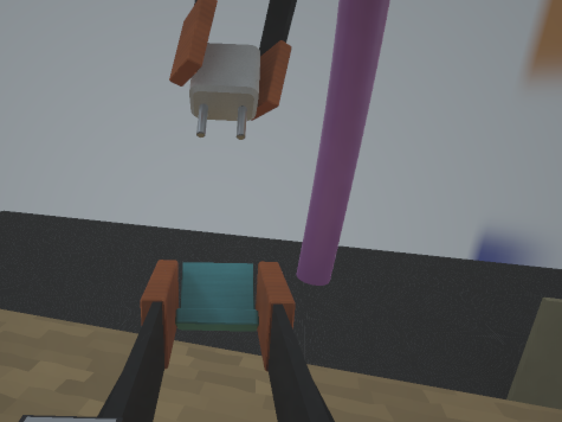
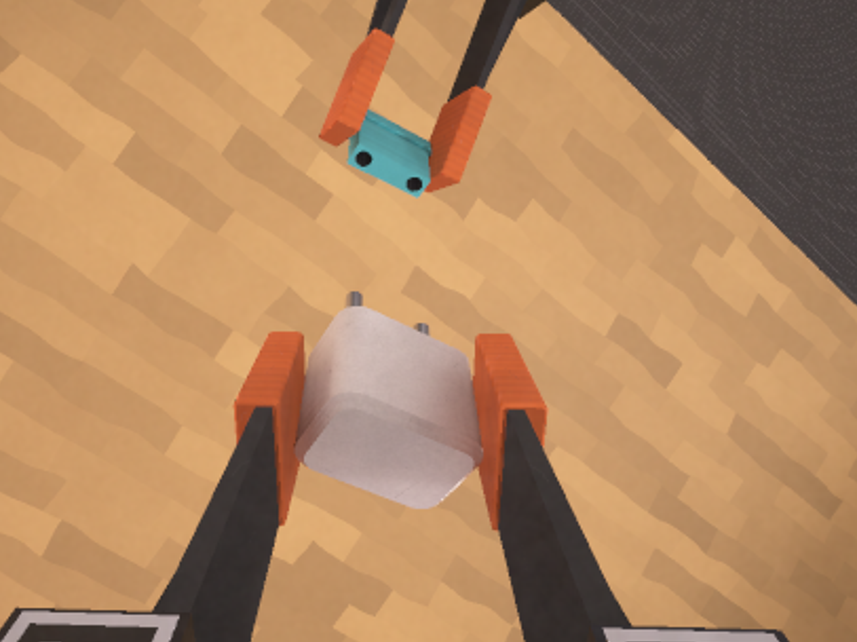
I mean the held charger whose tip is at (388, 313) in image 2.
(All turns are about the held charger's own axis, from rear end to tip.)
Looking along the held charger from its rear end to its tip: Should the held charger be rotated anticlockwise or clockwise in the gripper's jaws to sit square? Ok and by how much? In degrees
Anticlockwise, 29.9 deg

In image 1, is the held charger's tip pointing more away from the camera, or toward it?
Toward

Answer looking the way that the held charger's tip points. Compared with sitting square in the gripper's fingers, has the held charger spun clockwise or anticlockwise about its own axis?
Clockwise
